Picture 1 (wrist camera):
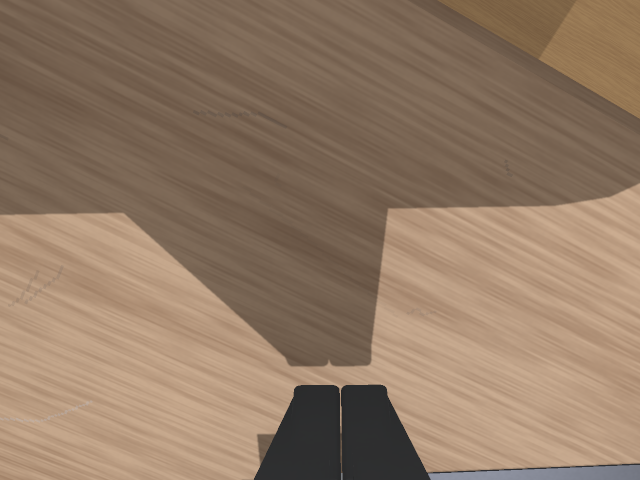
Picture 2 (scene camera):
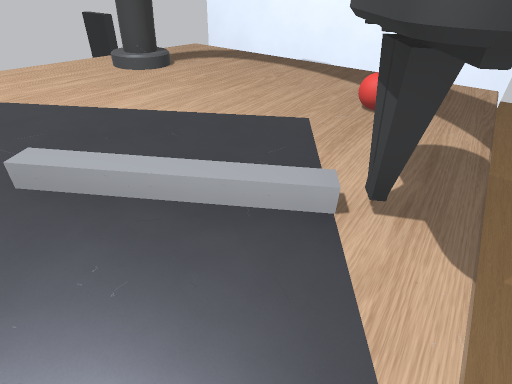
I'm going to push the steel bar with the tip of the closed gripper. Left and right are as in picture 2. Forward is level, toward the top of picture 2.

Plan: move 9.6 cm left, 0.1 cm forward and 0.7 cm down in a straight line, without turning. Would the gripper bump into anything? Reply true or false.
true
